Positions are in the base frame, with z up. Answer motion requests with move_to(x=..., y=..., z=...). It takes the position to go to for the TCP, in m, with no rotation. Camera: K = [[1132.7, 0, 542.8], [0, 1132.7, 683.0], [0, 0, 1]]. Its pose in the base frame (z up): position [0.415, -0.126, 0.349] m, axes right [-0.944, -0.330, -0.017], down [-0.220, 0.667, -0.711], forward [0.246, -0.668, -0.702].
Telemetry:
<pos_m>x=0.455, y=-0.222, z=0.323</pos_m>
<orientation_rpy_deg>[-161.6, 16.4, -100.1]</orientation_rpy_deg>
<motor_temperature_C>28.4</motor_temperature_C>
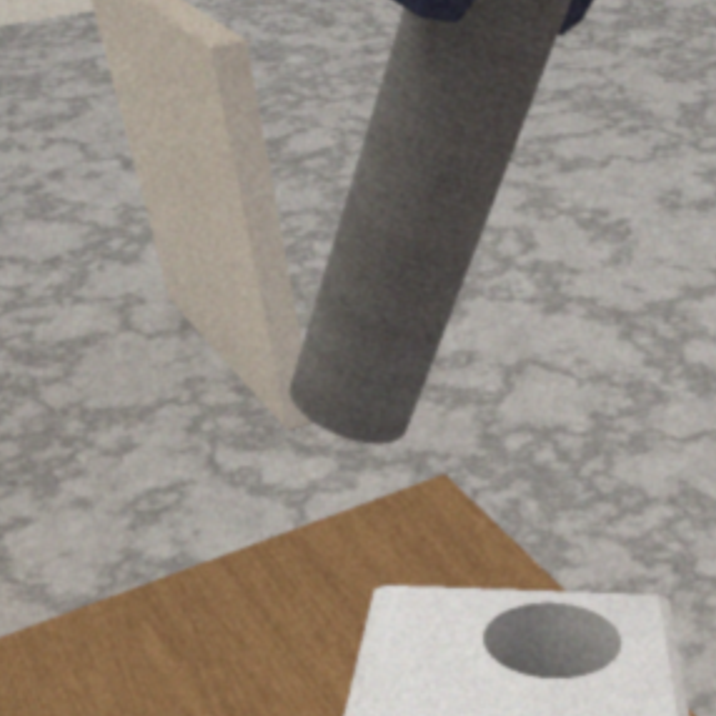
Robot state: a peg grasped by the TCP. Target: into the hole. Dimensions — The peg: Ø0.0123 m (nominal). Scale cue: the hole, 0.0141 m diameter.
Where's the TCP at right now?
x=0.455, y=-0.222, z=0.323

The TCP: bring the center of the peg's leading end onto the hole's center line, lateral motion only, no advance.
move_to(x=0.431, y=-0.217, z=0.324)
